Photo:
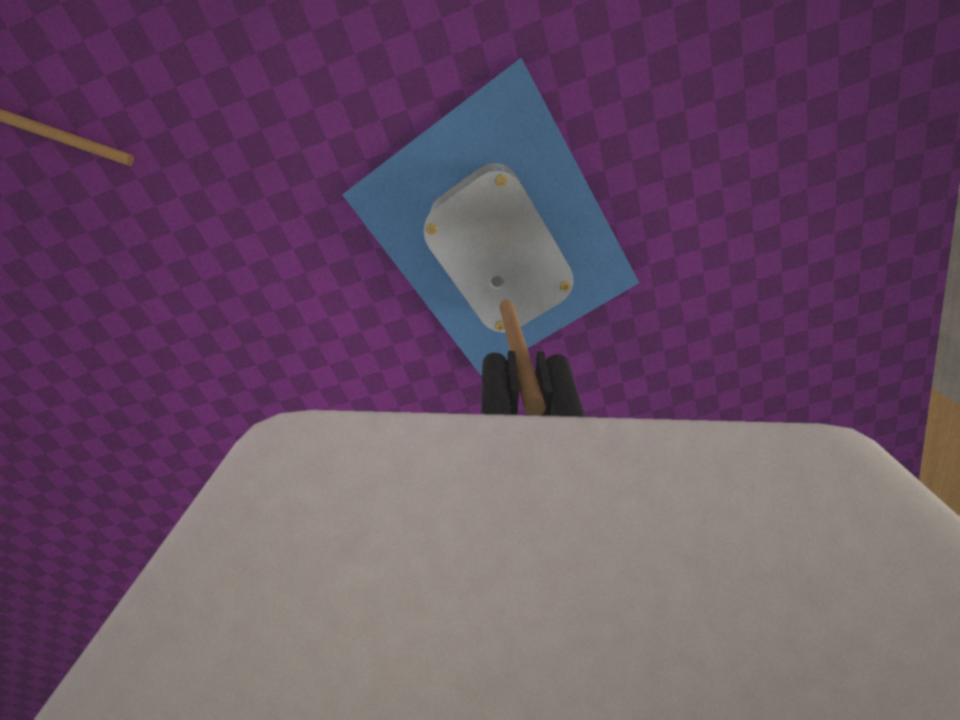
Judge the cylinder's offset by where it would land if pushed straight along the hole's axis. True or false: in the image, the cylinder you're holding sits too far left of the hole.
False

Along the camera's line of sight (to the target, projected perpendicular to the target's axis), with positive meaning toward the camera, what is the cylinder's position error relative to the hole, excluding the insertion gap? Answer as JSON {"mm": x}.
{"mm": 4.0}

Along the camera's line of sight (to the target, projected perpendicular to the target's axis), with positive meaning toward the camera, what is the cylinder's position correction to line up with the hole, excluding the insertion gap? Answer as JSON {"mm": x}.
{"mm": -4.0}

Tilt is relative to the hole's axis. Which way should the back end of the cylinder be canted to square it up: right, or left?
It should be canted left.

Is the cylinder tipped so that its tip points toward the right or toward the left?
Its tip points toward the left.
